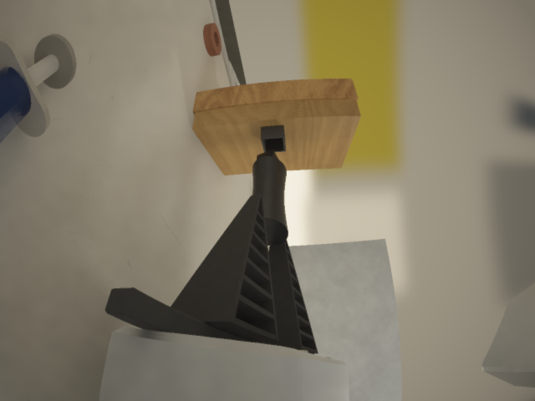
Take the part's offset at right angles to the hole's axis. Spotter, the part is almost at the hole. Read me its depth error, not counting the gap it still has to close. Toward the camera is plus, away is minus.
-3.0 mm
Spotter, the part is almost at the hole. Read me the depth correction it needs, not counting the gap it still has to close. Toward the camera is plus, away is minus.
+3.0 mm
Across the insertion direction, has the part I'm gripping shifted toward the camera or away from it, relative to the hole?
It has shifted away from the camera.
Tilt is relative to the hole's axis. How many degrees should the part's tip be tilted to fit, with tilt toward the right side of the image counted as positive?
-2°
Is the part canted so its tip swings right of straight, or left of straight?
Right
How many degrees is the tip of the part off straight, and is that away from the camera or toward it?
25°, away from the camera
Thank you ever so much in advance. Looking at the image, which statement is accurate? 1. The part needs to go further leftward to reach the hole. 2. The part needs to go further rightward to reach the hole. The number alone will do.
2
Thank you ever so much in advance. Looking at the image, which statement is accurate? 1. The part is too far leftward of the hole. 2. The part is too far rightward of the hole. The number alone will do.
1
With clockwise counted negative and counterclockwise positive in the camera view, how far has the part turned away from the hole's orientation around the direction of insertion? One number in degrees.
+19°
